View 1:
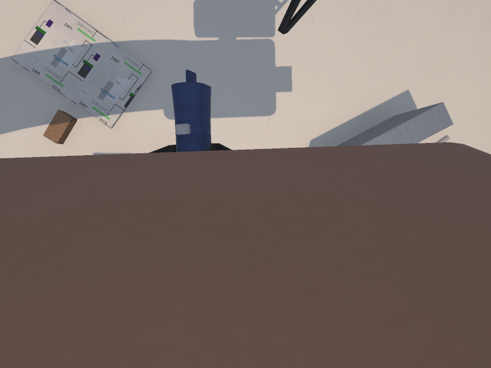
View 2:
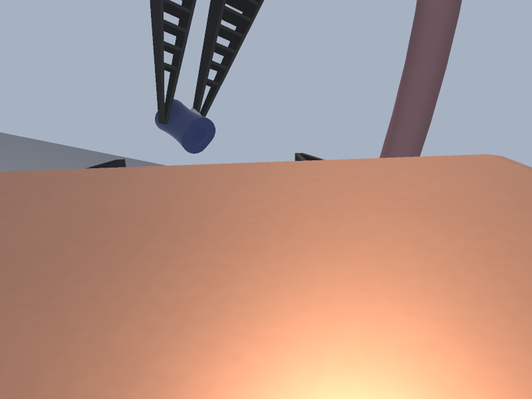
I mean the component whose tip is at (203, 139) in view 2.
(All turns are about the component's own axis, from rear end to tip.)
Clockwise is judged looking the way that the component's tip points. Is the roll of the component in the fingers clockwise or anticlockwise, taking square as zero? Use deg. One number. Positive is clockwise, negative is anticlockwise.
-23

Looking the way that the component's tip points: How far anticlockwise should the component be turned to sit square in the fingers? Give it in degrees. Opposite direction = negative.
-23
